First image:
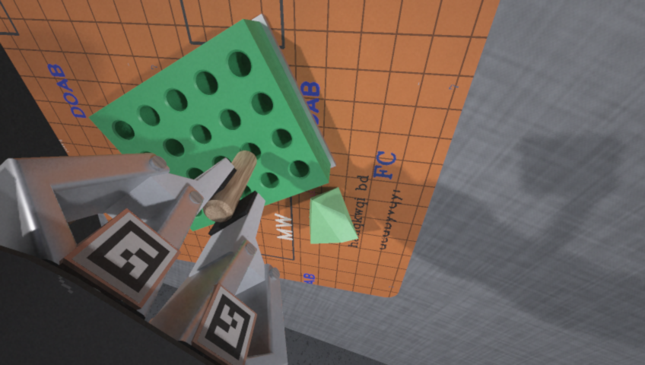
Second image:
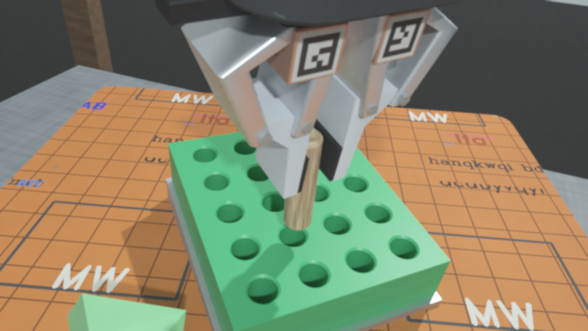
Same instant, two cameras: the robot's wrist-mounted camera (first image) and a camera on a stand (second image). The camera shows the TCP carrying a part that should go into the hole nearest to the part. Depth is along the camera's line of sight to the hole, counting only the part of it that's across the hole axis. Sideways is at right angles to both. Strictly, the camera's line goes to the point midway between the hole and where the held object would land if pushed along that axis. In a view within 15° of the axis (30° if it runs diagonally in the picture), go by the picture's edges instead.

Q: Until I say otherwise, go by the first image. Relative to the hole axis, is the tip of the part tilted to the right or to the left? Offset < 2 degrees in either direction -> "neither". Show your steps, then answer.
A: Tip at (247, 158)
50 mm back along its center line: (218, 210)
If it were straight, that would be at (207, 208)
The difference has a component of 9.9 px to the right
At about 2.35 px/mm, that's 9.9 / 2.35 = 4.2 mm
Its tail end leans asin(4.2 / 50) = 5° that way, so its tip points to the left
=> left
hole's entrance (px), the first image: (250, 152)
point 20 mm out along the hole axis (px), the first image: (239, 166)
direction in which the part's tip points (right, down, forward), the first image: [0.00, -0.52, 0.85]
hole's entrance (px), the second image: (292, 235)
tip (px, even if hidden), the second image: (297, 221)
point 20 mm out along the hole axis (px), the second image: (296, 204)
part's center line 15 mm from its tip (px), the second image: (299, 199)
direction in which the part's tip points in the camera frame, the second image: [-0.06, 0.71, 0.70]
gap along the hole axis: 11.2 mm
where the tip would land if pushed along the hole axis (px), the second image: (294, 237)
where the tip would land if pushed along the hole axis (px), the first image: (252, 151)
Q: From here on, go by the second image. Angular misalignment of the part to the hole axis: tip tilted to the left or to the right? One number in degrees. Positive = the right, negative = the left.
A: +1
